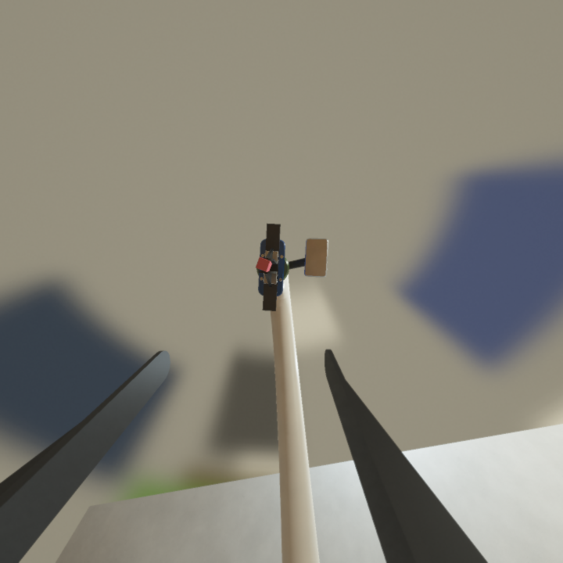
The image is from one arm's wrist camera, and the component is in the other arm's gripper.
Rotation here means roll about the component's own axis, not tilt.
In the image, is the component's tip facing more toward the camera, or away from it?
Toward
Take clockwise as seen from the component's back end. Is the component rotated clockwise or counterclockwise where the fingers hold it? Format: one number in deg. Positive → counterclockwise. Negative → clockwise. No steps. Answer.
18
